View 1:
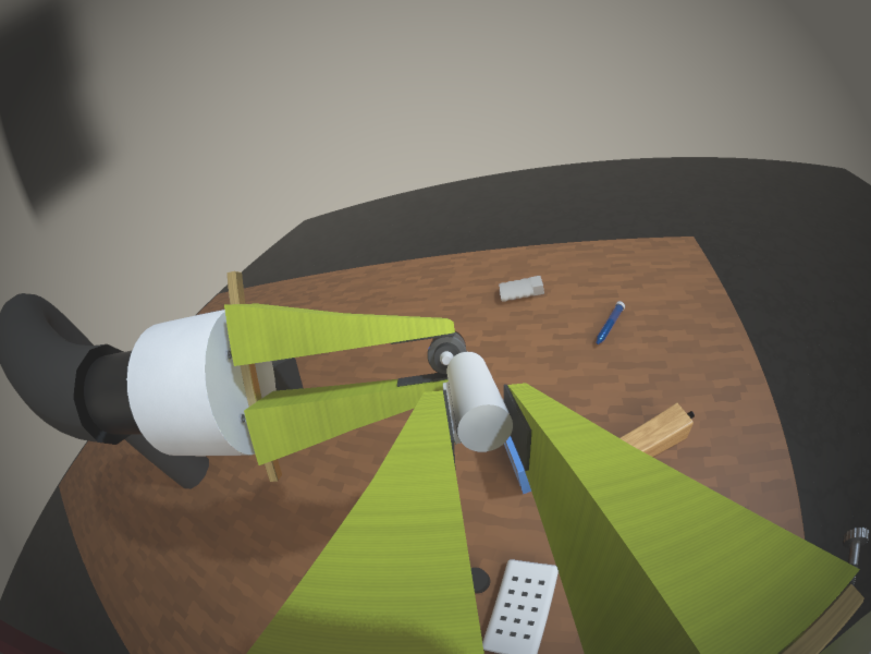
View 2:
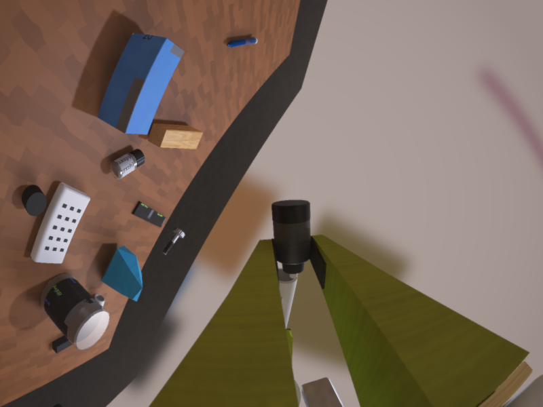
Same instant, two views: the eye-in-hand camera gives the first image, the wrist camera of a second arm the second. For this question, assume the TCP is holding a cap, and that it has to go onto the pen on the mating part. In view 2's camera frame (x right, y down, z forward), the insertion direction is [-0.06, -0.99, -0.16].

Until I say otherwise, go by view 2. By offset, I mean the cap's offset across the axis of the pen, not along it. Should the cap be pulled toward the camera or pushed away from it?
pulled

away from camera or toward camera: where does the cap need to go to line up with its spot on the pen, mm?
toward camera, 8.2 mm

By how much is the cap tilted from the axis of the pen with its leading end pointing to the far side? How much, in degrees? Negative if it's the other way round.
-3

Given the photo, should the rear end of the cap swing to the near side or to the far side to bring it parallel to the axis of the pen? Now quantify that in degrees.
3 degrees to the near side

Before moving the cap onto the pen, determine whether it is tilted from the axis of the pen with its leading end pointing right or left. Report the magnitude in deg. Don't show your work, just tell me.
11 degrees right

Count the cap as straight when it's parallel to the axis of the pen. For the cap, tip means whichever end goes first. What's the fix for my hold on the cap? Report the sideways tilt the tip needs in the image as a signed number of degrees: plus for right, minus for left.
-11°

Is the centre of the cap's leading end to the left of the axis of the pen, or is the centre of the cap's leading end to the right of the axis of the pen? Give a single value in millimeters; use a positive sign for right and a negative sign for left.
-6.2
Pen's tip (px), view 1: (446, 360)
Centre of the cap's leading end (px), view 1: (466, 370)
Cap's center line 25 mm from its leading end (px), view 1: (474, 393)
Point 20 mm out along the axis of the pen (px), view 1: (445, 369)
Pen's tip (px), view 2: (293, 276)
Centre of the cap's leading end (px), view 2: (283, 275)
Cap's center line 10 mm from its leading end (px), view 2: (281, 287)
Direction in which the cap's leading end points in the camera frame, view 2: [0.12, -0.97, -0.22]
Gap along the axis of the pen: 3.0 mm
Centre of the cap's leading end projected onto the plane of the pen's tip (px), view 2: (283, 270)
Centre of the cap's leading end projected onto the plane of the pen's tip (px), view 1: (466, 368)

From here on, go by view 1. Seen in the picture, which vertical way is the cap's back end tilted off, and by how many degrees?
Down, 10°

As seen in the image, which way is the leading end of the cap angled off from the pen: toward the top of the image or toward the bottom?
top
